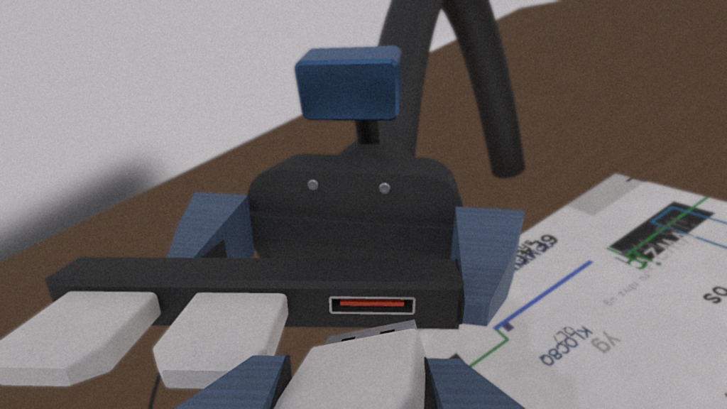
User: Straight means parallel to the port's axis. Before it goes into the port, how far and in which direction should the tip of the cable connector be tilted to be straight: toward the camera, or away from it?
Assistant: 12° toward the camera
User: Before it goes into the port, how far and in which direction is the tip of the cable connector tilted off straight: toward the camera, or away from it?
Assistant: 12° away from the camera
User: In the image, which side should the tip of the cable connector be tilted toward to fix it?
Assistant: Left
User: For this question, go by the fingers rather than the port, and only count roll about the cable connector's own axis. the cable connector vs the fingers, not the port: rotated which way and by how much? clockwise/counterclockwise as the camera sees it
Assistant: counterclockwise, 18°
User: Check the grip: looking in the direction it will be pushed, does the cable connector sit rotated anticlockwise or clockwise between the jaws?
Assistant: It sits rotated anticlockwise between the jaws.
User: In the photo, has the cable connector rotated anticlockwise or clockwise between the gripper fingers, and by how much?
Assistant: It has rotated 18° anticlockwise between the fingers.
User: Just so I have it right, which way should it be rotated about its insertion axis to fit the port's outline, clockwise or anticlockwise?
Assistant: Clockwise
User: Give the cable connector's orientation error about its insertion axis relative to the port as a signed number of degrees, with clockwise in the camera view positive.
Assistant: -19°
